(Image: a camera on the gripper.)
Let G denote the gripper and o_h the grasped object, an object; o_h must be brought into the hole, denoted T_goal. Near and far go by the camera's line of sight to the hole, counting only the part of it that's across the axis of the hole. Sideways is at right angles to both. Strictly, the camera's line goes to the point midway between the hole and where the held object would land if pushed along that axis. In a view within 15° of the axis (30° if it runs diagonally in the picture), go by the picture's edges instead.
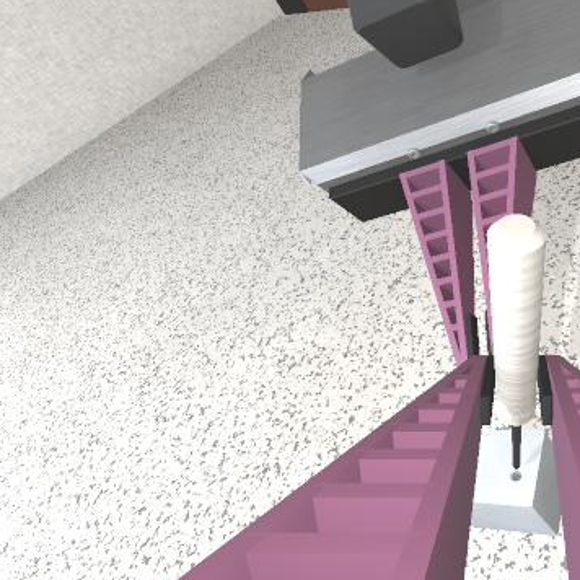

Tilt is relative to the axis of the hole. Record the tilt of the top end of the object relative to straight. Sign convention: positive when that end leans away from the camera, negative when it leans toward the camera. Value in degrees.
-12°

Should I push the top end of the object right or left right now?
Left

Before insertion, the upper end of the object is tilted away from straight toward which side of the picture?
Right

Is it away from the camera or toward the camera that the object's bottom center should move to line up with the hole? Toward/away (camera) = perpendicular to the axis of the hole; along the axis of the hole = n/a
Away

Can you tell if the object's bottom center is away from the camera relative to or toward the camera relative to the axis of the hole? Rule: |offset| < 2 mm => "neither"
neither
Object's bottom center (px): (516, 469)
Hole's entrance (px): (516, 475)
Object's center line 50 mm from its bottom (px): (516, 386)
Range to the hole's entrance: 16.9 cm
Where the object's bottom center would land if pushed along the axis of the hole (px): (520, 474)
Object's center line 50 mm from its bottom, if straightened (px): (452, 392)
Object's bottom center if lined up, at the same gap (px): (512, 469)
